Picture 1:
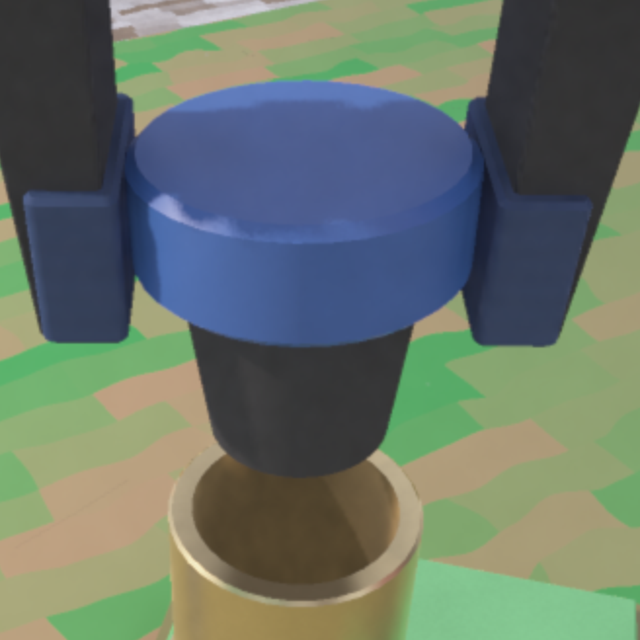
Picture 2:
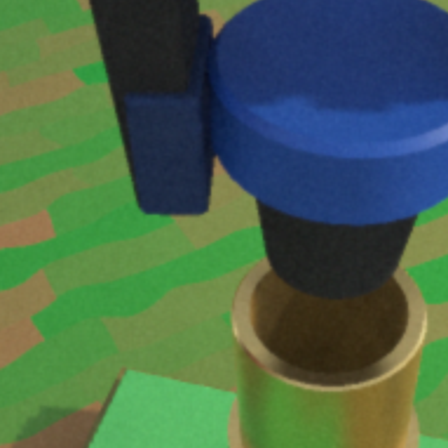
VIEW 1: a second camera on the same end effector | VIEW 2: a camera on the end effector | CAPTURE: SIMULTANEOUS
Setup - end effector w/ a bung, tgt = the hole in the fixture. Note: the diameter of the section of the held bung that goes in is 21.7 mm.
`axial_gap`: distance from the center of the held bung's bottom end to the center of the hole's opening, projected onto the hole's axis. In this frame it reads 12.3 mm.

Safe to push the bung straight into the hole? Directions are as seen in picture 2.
Yes. It's lined up and straight, so slide it straight in.
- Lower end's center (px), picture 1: (299, 418)
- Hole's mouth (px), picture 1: (295, 505)
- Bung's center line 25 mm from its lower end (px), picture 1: (301, 194)
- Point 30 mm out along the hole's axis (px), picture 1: (308, 269)
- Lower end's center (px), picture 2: (333, 246)
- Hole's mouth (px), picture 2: (329, 308)
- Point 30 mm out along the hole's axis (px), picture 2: (337, 139)
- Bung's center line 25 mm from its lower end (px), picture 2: (347, 90)
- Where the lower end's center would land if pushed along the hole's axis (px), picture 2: (330, 307)
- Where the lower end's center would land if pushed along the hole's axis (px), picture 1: (294, 506)
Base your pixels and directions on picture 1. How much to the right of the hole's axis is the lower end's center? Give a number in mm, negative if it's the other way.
-0.1
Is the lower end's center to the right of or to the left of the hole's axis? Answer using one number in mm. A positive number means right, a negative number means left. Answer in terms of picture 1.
-0.1
